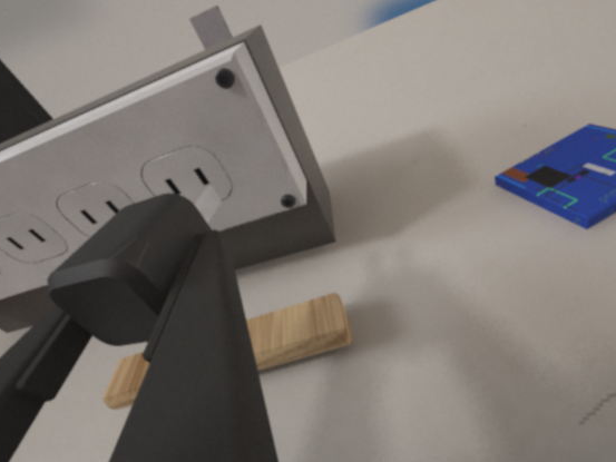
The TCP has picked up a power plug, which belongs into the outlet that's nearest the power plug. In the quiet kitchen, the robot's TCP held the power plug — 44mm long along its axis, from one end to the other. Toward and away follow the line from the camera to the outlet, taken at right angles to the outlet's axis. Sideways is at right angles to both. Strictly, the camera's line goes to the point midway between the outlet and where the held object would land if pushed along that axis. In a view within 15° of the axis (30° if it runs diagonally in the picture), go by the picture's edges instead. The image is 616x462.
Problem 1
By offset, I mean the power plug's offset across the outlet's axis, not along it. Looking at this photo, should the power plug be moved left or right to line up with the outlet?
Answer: It should be moved left.
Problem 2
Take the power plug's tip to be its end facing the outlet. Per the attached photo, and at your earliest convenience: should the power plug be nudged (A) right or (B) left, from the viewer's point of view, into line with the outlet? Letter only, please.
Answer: B
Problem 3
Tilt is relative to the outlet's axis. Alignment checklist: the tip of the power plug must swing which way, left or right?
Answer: left
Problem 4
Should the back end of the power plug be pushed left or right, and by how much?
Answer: Right, 7°
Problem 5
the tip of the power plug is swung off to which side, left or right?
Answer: right
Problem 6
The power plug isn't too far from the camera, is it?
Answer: No, it isn't.
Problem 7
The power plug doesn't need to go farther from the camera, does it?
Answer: Yes, it does.
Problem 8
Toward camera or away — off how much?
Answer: 9 mm toward the camera.
